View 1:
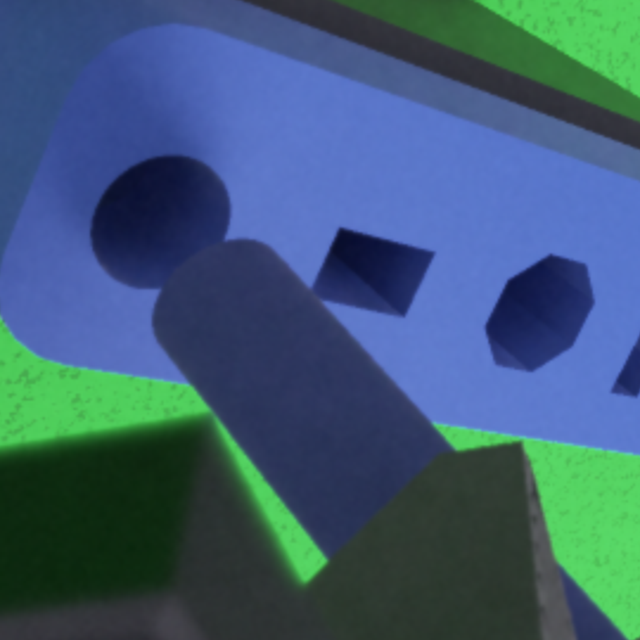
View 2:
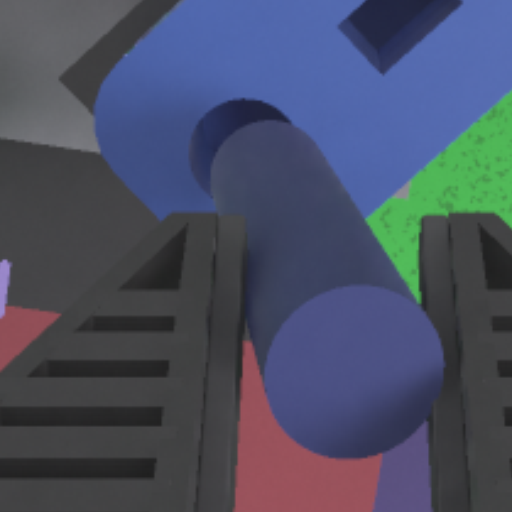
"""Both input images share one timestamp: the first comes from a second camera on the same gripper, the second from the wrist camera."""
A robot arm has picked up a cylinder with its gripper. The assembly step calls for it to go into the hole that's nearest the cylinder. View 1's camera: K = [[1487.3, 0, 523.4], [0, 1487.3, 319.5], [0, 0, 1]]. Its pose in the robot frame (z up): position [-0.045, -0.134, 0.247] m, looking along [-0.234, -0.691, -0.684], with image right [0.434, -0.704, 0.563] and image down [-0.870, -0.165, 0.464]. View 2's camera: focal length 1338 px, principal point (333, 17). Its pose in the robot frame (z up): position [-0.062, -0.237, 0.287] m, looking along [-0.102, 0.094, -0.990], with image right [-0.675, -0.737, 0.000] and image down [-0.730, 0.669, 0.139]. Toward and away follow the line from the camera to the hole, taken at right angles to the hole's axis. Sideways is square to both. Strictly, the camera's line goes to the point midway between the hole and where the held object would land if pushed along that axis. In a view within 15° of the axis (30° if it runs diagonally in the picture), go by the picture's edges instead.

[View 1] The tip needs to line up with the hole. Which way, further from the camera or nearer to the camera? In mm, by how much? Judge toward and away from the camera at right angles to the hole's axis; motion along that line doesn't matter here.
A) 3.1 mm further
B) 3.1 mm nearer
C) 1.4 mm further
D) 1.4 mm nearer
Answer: B
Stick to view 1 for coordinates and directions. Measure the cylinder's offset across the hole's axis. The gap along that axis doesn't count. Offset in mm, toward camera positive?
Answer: -3.1 mm
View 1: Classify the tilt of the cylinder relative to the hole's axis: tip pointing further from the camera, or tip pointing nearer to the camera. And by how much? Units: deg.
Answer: 9° nearer
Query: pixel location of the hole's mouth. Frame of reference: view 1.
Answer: (162, 223)
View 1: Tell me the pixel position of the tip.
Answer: (220, 300)
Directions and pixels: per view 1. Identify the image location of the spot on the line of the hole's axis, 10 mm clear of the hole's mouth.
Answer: (208, 272)
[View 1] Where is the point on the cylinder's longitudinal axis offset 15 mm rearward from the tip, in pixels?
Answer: (307, 404)
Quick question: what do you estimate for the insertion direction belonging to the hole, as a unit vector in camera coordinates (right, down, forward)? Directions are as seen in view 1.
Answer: [-0.56, -0.46, 0.68]
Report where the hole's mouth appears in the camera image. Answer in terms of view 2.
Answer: (245, 154)
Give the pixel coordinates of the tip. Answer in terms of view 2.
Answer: (268, 177)
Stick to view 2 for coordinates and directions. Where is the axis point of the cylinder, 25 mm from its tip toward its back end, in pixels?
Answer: (298, 246)
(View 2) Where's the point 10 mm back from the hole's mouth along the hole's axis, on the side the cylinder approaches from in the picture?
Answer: (239, 175)
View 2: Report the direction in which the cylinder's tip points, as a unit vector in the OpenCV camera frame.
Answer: [-0.16, -0.14, 0.98]
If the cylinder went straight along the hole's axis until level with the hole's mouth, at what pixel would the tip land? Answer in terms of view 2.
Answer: (272, 155)
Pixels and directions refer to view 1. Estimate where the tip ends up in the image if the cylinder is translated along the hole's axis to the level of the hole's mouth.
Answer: (174, 251)
